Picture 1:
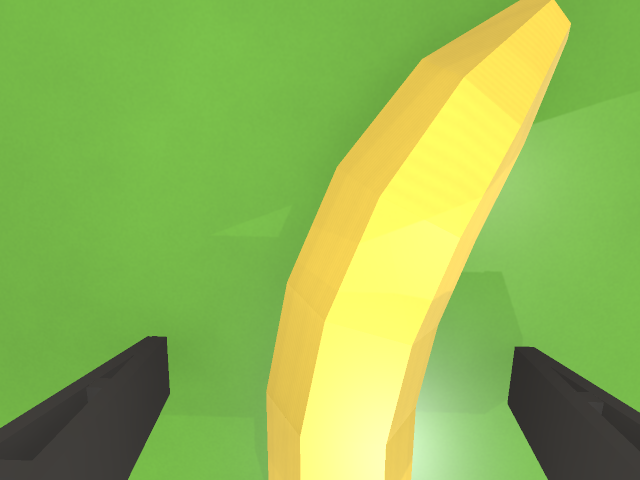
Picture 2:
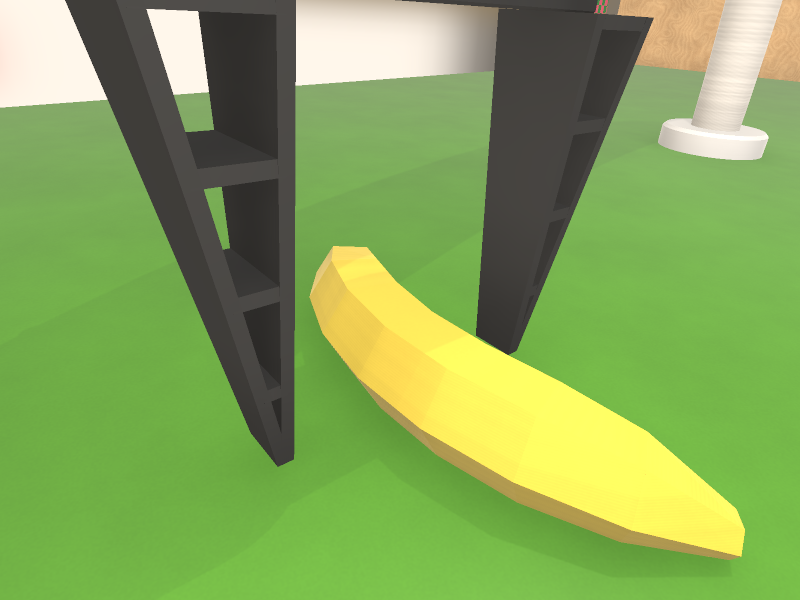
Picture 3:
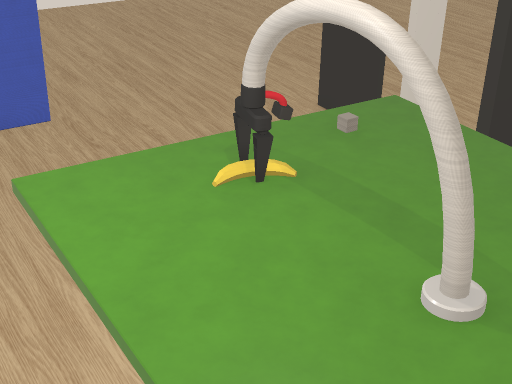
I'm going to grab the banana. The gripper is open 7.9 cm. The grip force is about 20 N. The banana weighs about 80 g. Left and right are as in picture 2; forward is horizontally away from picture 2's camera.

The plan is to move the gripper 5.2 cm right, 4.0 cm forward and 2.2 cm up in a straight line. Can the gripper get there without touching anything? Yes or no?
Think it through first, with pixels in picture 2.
Path of the gripper's tip: (400, 386) to (555, 268)
Height above the table: 0.4 cm to 2.6 cm
After 2.7 cm, a finger hits the banana at (359, 376).
Answer: No
